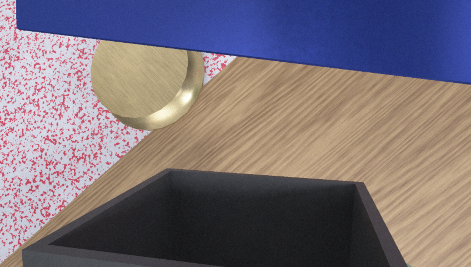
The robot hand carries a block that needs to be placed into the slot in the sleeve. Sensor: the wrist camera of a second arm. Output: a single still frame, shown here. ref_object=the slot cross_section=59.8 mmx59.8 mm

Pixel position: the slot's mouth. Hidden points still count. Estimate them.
[240, 206]

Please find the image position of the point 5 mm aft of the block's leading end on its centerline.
[264, 30]

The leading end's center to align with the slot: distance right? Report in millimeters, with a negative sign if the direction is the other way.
-4

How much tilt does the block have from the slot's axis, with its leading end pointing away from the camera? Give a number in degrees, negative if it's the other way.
5

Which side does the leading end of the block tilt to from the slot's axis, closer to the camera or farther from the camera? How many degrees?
Farther, 5°

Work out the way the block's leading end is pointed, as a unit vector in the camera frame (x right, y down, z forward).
[-0.11, 0.97, 0.22]

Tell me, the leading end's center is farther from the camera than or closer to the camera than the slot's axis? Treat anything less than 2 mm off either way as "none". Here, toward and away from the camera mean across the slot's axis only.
Closer

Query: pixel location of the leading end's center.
[261, 56]

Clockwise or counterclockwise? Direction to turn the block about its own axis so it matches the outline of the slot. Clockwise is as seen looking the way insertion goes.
Counterclockwise

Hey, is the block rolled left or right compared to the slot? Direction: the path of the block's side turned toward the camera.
Left

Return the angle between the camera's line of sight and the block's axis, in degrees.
89°

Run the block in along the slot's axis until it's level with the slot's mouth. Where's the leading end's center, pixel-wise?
[256, 225]

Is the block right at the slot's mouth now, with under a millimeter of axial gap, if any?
No

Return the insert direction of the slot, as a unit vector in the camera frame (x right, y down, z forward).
[-0.02, 0.99, 0.13]

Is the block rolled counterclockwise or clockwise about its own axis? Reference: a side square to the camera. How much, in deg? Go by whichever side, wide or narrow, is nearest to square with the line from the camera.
Clockwise, 12°

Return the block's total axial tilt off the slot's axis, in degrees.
8°
